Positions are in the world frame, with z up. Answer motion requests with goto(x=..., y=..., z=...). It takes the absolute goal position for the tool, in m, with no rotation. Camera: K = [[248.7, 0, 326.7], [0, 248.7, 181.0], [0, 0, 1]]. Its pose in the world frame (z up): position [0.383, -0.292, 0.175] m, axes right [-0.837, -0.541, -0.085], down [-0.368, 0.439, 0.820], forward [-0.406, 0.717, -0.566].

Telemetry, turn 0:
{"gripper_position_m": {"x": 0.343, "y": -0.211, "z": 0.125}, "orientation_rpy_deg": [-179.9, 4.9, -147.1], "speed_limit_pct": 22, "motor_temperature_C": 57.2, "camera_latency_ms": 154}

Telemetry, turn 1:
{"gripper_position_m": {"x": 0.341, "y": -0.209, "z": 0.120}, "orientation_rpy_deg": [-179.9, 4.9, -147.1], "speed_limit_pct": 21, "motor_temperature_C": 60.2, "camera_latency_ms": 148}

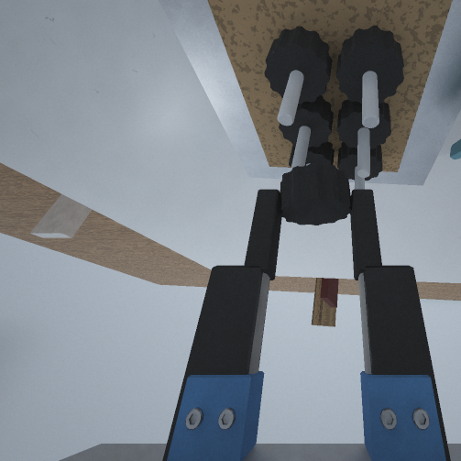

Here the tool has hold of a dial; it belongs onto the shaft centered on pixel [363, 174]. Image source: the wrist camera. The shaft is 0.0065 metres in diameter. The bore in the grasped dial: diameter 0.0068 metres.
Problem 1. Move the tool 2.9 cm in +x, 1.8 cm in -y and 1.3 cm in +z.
goto(x=0.370, y=-0.227, z=0.133)
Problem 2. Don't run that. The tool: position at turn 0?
{"x": 0.343, "y": -0.211, "z": 0.125}
